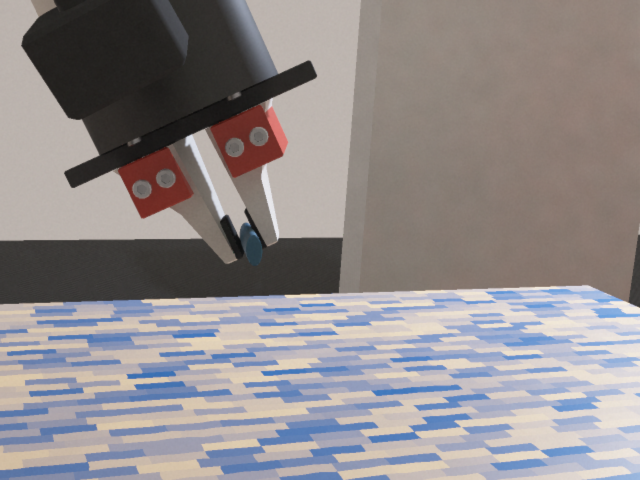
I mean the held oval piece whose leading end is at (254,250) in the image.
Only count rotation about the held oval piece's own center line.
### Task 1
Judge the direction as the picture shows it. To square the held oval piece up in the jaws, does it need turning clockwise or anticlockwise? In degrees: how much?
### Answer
21 degrees anticlockwise

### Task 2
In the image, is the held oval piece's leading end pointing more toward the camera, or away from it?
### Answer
toward

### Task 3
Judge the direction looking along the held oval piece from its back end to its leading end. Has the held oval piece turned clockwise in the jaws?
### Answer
no

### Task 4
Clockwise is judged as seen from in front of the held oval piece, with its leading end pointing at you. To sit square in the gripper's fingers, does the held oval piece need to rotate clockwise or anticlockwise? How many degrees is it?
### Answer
21 degrees anticlockwise

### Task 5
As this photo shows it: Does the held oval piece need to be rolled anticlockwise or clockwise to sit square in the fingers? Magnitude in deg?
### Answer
21 degrees anticlockwise
